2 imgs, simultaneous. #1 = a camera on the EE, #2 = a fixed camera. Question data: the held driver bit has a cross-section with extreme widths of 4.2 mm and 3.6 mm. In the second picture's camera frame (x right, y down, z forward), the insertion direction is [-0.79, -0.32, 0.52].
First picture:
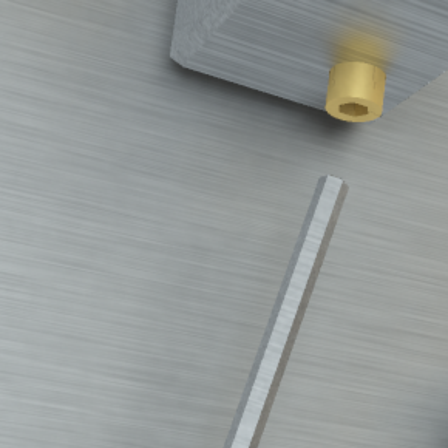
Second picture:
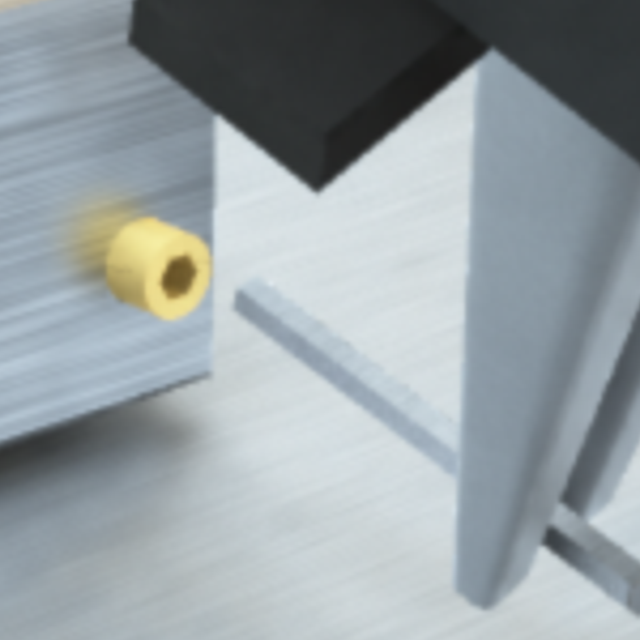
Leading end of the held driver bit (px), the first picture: (334, 180)
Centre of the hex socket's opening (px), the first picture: (353, 109)
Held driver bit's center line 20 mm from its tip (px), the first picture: (286, 318)
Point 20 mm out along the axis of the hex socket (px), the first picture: (337, 248)
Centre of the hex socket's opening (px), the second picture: (178, 277)
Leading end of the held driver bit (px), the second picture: (250, 296)
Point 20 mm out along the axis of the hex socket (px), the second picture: (339, 343)
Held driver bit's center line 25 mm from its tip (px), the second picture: (412, 418)
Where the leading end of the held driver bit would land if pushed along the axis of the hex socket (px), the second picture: (156, 257)
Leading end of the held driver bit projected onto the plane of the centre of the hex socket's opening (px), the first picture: (344, 97)
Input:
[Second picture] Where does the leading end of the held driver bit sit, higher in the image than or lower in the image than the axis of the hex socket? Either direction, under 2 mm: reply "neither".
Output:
neither
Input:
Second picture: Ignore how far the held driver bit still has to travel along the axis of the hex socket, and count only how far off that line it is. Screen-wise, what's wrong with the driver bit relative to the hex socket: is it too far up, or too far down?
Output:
It's too far up on the screen.
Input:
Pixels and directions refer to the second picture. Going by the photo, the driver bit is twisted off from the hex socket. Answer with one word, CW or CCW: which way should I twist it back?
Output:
CW
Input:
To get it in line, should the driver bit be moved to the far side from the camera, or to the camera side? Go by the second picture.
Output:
To the far side from the camera, 4 mm.
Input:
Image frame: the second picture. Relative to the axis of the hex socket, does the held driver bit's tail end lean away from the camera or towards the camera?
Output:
Towards
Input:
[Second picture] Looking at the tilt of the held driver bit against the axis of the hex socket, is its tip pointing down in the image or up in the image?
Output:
Up
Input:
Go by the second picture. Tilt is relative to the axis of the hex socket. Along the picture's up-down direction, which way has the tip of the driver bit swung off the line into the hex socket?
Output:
Upward
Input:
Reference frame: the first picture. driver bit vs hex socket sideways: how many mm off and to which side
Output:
1 mm, left
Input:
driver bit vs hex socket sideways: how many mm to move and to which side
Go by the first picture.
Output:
1 mm, right
